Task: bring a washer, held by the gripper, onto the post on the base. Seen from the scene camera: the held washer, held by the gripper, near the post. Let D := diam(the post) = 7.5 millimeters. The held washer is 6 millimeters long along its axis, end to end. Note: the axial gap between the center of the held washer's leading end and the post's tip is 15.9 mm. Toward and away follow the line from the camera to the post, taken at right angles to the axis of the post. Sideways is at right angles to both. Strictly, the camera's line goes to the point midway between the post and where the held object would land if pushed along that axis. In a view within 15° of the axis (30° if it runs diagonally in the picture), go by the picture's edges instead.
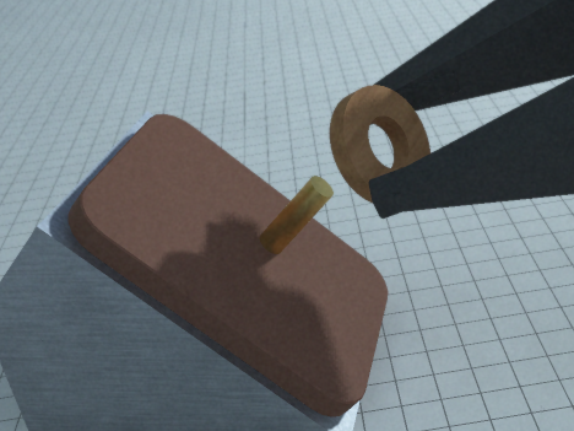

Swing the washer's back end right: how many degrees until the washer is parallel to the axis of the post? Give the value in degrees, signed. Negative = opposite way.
-17

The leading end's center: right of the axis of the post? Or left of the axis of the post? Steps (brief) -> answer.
Leading end at (374, 148), post at (322, 186)
Gap along the axis ≈ 15.9 mm
Pushed straight on, it lands at (337, 188)
Its miss has a component of 13.0 px right
Scale that way ≈ 3.74 px/mm
Offset = 13.0 / 3.74 = 3.5 mm
=> Right

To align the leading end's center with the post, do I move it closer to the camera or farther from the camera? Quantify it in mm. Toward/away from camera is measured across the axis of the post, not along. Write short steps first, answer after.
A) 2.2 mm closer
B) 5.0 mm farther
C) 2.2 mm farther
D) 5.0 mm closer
Leading end at (374, 148), post at (322, 186)
Gap along the axis ≈ 15.9 mm
Pushed straight on, it lands at (337, 188)
Its miss has a component of 8.9 px farther from the camera
Scale that way ≈ 1.77 px/mm
Offset = 8.9 / 1.77 = 5.0 mm
=> D

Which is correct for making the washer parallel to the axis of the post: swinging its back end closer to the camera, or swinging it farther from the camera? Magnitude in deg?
Farther, 21°
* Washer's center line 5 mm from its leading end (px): (387, 143)
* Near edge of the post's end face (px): (317, 191)
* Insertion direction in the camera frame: [-0.60, 0.62, 0.51]
